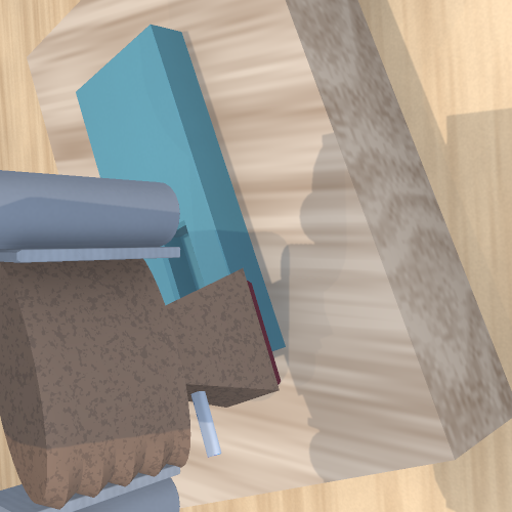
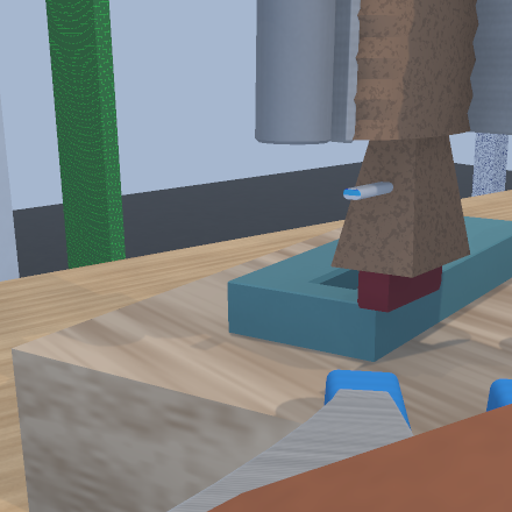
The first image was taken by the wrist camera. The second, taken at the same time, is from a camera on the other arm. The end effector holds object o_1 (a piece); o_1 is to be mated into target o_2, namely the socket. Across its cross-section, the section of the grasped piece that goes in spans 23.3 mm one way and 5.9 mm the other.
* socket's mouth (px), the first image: (186, 283)
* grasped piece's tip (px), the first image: (257, 334)
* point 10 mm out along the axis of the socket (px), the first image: (155, 287)
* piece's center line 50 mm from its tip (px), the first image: (57, 368)
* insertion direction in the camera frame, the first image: [0.65, -0.05, 0.76]
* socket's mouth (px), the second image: (365, 270)
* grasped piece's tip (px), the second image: (400, 298)
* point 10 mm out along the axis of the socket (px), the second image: (366, 223)
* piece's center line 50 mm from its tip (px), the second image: (417, 12)
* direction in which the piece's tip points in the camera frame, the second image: [0.00, 0.96, 0.29]
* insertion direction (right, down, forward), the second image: [0.03, 0.94, 0.34]
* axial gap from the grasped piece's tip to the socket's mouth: 0.8 mm
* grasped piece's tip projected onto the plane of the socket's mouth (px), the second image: (400, 302)
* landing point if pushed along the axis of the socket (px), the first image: (259, 334)

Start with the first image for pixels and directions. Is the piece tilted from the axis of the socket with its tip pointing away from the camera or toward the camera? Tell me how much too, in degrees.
toward, 1°

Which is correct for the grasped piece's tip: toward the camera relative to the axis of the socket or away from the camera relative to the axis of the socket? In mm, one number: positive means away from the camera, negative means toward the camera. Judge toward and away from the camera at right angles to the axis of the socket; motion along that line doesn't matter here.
-19.5

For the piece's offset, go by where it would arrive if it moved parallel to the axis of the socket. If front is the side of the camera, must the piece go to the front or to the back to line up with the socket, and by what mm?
To the back, 19.5 mm.

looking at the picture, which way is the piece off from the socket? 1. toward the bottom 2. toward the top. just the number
1

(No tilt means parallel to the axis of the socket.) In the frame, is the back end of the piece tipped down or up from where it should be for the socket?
up

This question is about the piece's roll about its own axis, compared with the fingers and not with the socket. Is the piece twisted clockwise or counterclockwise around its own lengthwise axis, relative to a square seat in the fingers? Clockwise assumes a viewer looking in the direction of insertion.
counterclockwise

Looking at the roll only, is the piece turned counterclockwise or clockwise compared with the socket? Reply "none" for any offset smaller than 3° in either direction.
none
